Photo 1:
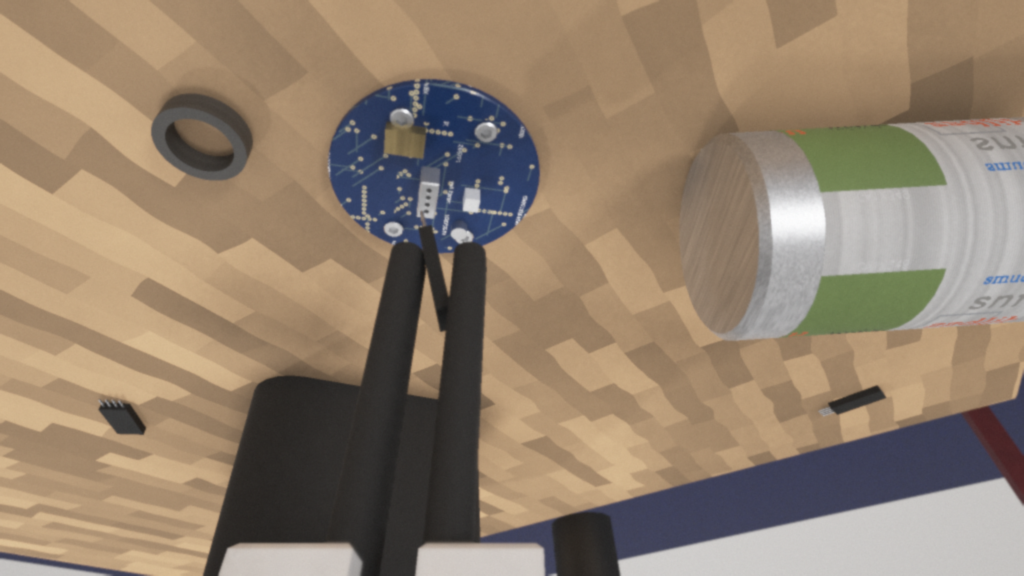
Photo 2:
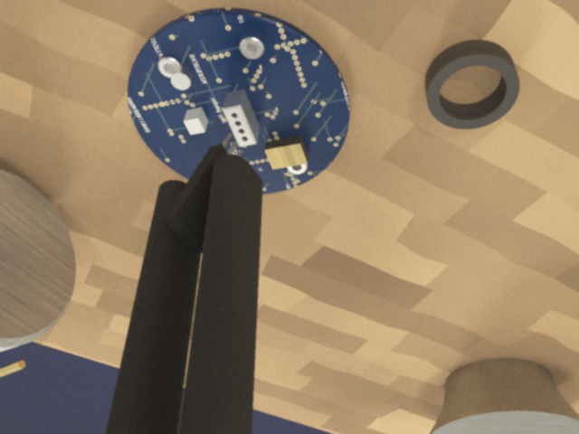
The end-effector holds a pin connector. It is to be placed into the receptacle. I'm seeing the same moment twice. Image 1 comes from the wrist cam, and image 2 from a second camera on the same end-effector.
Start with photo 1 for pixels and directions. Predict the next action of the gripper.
Tilt the pin connector's rear end 12 degrees to the left and 5 degrees toward the viewer, pivoting on its leading end. Turn it 13 degrees clockwise, as seen from its rear end. Move the pin connector 0.9 mm to the right. Then guide it straight in.
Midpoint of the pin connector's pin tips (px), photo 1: x=423, y=221
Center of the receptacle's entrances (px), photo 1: x=427, y=201
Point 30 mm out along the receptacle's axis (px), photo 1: x=423, y=283
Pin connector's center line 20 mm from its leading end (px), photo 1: x=436, y=281
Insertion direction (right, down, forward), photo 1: [-0.07, -0.76, 0.64]
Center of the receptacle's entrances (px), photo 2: x=239, y=127
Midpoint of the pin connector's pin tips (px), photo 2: x=238, y=147
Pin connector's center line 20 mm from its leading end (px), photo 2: x=205, y=201
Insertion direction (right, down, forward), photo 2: [0.08, -0.73, 0.68]
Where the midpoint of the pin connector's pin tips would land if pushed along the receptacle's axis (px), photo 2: x=242, y=126
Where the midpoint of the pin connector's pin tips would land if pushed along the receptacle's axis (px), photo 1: x=424, y=201
